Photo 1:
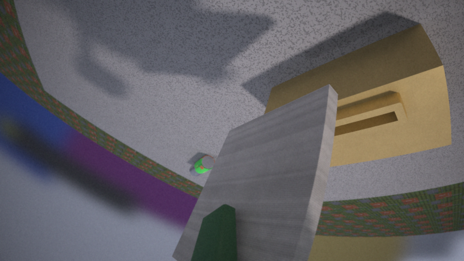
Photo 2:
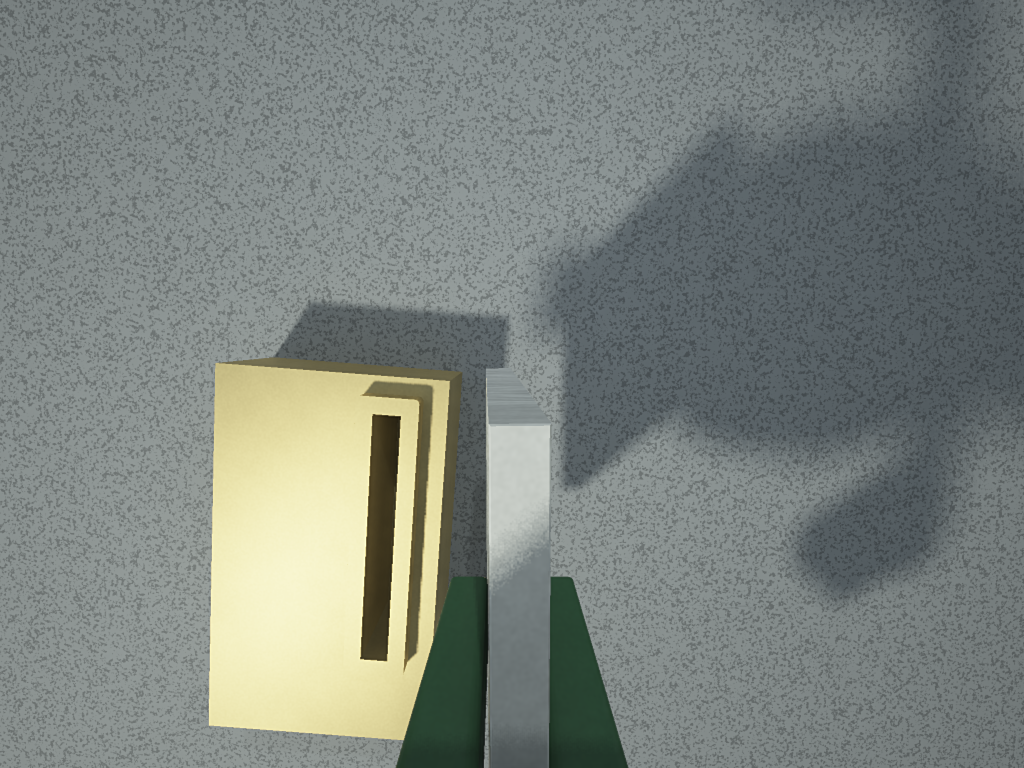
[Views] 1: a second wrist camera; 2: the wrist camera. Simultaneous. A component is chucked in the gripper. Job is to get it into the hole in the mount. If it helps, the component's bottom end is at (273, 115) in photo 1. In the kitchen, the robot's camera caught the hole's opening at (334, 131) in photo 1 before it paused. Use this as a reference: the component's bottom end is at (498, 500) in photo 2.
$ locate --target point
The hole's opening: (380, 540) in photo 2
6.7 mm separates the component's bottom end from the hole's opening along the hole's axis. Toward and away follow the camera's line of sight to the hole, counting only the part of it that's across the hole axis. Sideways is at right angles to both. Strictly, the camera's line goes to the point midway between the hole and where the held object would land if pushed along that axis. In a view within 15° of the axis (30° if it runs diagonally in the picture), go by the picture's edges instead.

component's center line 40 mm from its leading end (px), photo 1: (246, 191)
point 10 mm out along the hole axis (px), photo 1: (333, 147)
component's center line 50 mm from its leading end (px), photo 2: (507, 603)
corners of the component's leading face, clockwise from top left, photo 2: (485, 368), (510, 368), (510, 625), (487, 626)
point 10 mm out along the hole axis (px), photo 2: (369, 556)
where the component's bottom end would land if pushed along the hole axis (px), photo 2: (499, 492)
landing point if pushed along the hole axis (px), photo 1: (276, 105)
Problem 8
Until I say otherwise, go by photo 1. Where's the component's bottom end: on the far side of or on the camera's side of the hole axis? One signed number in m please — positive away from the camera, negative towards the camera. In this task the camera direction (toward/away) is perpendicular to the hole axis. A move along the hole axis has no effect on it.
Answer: -0.015
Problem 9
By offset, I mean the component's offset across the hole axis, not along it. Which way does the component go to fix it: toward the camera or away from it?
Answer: Away from the camera, 15 mm.
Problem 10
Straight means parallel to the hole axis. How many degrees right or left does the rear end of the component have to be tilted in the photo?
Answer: 2° right.
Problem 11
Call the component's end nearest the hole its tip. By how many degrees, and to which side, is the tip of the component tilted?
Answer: 2° to the right
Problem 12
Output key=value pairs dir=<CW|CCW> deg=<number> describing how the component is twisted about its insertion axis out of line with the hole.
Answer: dir=CCW deg=4
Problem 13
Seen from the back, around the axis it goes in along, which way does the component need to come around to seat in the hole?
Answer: Clockwise
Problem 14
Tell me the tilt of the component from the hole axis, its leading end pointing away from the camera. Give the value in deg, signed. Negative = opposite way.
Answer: 3
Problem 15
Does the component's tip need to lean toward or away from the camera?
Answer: It needs to lean toward the camera.
